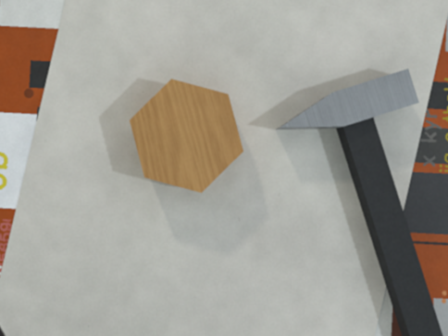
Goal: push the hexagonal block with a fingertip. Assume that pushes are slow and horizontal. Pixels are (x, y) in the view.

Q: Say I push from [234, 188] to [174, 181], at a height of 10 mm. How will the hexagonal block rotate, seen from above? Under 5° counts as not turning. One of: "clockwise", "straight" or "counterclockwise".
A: clockwise
